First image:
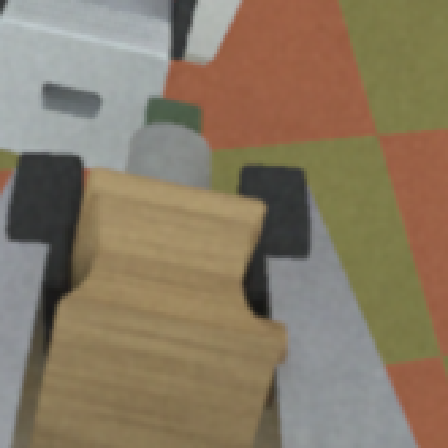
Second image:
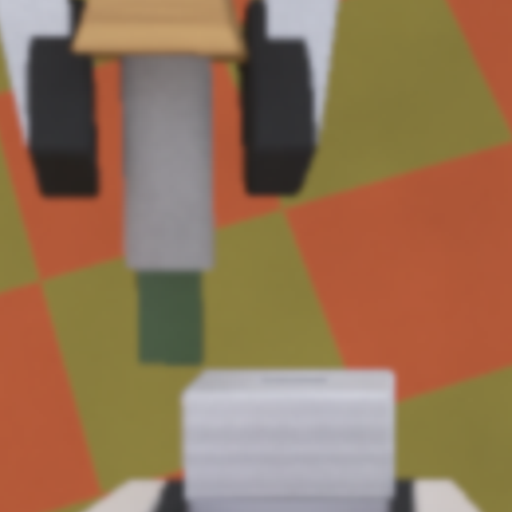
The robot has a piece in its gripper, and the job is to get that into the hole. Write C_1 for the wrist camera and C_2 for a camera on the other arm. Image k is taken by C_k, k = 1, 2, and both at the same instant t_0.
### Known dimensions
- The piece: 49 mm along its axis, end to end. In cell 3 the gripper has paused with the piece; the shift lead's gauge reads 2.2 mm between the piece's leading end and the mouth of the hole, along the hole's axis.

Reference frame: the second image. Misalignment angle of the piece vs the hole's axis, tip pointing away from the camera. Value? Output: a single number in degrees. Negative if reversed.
0
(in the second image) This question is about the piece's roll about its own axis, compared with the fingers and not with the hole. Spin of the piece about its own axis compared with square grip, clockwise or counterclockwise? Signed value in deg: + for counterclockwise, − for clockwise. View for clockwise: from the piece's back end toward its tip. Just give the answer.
-9
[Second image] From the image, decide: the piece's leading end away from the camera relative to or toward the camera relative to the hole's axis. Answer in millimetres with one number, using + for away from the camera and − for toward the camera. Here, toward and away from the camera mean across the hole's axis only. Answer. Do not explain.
-2
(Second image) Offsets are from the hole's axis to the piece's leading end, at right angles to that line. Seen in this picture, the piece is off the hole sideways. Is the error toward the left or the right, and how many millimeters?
Toward the left, 12 mm
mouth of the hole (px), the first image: [70, 101]
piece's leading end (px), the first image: [173, 109]
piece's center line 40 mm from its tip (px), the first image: [155, 328]
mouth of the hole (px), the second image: [292, 380]
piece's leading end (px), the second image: [171, 363]
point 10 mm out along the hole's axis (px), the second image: [291, 284]
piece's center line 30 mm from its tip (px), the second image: [165, 60]
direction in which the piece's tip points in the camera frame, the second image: [-0.01, 0.98, 0.21]
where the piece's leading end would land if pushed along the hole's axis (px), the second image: [172, 384]
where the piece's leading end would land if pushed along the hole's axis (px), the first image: [173, 101]
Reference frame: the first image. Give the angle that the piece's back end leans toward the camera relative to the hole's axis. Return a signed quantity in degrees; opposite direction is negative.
0
